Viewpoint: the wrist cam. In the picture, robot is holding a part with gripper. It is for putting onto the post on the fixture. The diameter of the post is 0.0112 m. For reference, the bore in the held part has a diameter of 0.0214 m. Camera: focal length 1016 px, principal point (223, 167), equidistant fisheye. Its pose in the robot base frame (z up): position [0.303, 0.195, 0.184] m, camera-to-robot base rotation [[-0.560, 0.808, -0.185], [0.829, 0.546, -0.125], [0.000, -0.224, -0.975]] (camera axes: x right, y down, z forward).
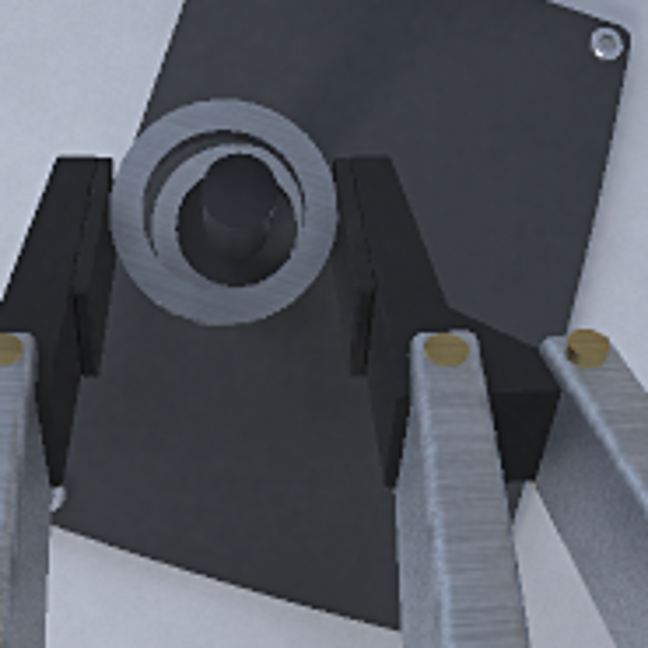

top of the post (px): (239, 190)
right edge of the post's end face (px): (277, 190)
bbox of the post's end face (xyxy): [201, 153, 277, 228]
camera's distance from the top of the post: 14.7 cm
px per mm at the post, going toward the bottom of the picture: 6.8
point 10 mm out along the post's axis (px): (240, 175)
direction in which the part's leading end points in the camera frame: [0.00, 0.22, 0.97]
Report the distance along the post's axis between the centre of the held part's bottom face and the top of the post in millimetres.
Unclear when looking along the axis: probably 0 to 15 mm. A look from the side would help.
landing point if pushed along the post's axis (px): (223, 228)
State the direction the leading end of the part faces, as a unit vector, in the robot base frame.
[0.00, 0.00, -1.00]
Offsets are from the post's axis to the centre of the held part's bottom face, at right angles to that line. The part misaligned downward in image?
Yes
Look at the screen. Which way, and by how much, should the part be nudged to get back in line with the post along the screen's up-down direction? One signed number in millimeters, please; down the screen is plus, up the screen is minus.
-5.6 mm
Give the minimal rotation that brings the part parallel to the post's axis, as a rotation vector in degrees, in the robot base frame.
[0, 0, 0]
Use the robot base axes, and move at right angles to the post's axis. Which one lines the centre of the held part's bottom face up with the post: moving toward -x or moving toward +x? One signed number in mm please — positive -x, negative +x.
5.9
